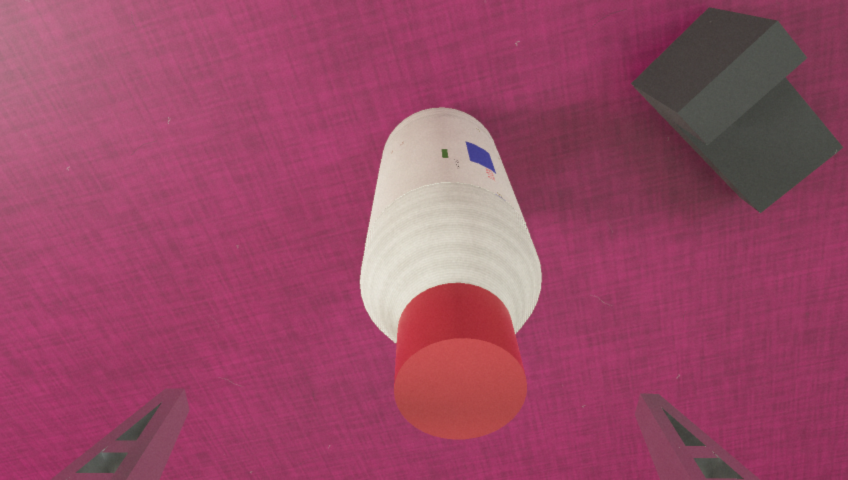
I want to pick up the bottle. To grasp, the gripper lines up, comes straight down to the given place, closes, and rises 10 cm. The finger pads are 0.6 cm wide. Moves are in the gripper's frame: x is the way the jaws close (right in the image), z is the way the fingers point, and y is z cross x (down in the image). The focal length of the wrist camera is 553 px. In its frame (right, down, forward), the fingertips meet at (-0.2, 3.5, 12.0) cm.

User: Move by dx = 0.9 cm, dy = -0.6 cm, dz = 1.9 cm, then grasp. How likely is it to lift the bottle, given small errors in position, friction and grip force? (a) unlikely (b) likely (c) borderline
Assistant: b
